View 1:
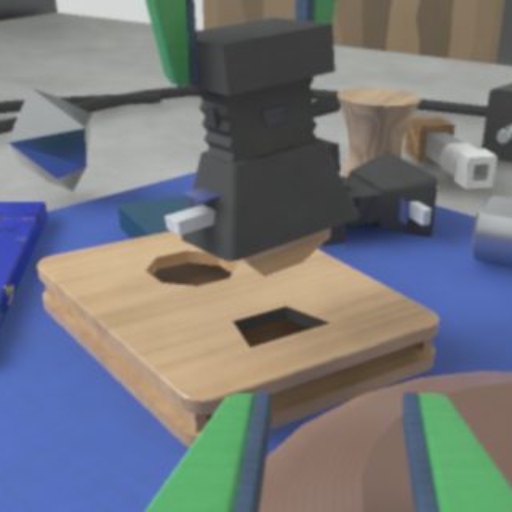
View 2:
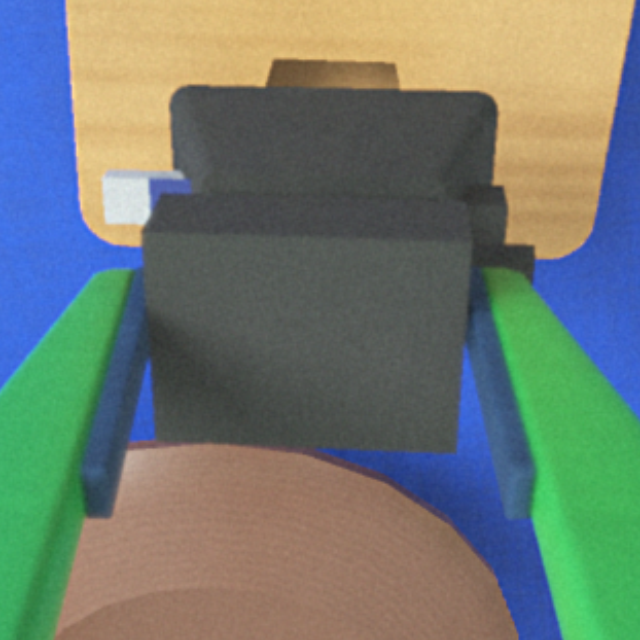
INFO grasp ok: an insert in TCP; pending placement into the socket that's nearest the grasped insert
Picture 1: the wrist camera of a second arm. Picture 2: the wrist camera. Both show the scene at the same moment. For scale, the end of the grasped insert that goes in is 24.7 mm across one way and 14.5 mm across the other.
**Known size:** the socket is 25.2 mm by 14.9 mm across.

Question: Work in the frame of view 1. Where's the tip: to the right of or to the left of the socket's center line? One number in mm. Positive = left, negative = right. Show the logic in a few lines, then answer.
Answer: Tip at (275, 265), socket at (275, 324)
Gap along the axis ≈ 16.2 mm
Pushed straight in, it lands at (275, 323)
Its miss has a component of 0.3 px right
Scale that way ≈ 3.84 px/mm
Offset = 0.3 / 3.84 = 0.1 mm
Final answer: -0.1
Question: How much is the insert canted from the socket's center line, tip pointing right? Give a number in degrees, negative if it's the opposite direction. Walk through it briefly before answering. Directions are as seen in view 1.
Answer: Tip at (275, 265)
50 mm back along its center line: (252, 47)
If it were straight, that would be at (275, 47)
The difference has a component of 23.8 px left
At about 4.66 px/mm, that's 23.8 / 4.66 = 5.1 mm
Its rear end leans asin(5.1 / 50) = 6° that way, so its tip points right
Final answer: 6
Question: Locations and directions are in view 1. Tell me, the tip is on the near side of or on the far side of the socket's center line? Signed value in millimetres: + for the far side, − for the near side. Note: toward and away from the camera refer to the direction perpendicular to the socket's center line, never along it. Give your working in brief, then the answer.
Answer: View 1: tip at (275, 265), socket at (275, 324)
View 2: tip at (335, 154), socket at (331, 111)
Let g be the gap along the axis, d the offset away from view 1's camera, and s the offset to the right in view 1
s ≈ 0.1 mm
In view 1 it looks 14.5 mm out along the axis: 0.89 g + 0.45 d = 14.5
In view 2 it looks 5.6 mm out along the axis: 0.34 g - 0.71 d + 0.61 s = 5.6
Solving: g = 16.3 mm, d = 0.0 mm
Final answer: 0.0
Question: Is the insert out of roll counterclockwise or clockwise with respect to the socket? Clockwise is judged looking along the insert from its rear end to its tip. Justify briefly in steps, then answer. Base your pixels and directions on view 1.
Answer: Across its tip, its midline runs from (256, 272) to (294, 258)
Matched to the socket, that would run from (256, 272) to (294, 259)
So it's rolled about 2° counterclockwise
Final answer: Counterclockwise
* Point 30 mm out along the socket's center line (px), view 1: (275, 211)
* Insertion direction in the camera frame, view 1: [-0.04, 0.83, 0.56]
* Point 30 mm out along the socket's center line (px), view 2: (337, 198)
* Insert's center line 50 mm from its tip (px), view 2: (307, 329)
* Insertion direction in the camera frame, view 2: [-0.01, -0.51, 0.86]
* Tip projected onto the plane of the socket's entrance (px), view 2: (332, 110)
